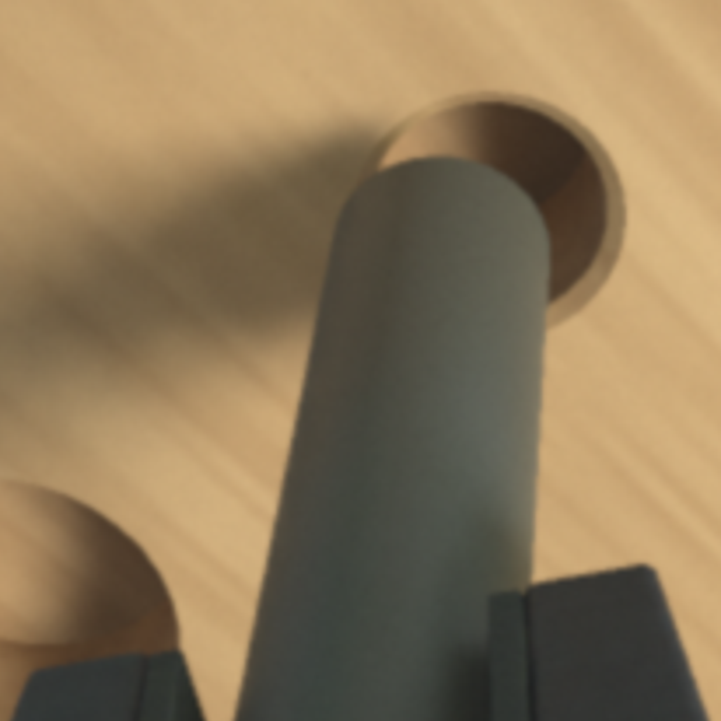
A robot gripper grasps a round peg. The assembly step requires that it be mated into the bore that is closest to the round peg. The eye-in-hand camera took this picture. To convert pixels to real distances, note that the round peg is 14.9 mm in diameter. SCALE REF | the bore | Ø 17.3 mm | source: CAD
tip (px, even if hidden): (441, 248)
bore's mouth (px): (488, 221)
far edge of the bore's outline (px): (490, 328)
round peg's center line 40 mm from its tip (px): (393, 620)
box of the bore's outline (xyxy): [368, 108, 608, 328]
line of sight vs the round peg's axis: 31 degrees
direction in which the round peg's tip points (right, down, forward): [0.08, -0.60, 0.80]
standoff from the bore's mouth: 7.4 mm
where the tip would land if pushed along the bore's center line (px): (441, 203)
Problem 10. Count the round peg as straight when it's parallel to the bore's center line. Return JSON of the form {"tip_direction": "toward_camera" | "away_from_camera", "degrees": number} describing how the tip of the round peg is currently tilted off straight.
{"tip_direction": "toward_camera", "degrees": 5}
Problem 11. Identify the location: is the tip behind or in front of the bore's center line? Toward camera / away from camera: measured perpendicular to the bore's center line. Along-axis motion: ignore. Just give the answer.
in front
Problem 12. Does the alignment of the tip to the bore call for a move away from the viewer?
yes
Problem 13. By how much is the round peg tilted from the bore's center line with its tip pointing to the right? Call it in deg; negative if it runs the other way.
4
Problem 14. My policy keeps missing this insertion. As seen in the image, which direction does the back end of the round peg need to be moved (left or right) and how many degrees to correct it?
Right, 4 degrees
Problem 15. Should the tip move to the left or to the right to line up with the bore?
right
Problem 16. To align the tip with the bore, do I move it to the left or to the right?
right
